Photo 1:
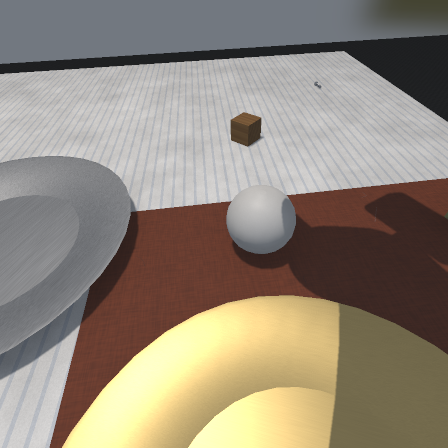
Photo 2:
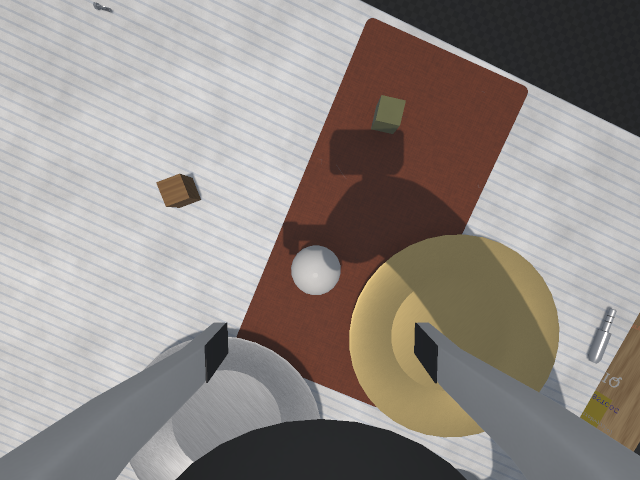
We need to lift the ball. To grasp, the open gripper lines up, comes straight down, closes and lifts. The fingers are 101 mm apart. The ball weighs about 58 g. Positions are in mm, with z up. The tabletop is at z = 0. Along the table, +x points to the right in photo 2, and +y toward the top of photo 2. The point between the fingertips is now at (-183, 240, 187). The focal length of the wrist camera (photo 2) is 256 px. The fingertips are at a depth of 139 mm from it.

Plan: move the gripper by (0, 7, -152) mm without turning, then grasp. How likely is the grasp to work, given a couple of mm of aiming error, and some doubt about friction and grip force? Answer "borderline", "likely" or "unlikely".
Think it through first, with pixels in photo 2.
Open fingertips: (276, 270) and (365, 270)
Their height above the table: 35 mm
Way in: clear.
The fingers overlap it by 22 mm from their tips.
Width at the pads: 54 mm
Once gripped, the pads press on it about 10° from head-on.
Weight: about 58 g
Center of mass: (315, 269), 1 mm horizontally from the middle of where it's gripped
The pads can hold that.
Answer: likely

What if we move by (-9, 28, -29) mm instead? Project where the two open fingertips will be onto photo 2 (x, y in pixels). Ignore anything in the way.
(229, 274) and (385, 274)

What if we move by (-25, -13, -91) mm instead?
(237, 305) and (349, 305)

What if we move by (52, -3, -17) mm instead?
(323, 329) and (489, 329)

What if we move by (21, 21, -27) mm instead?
(275, 287) and (433, 287)
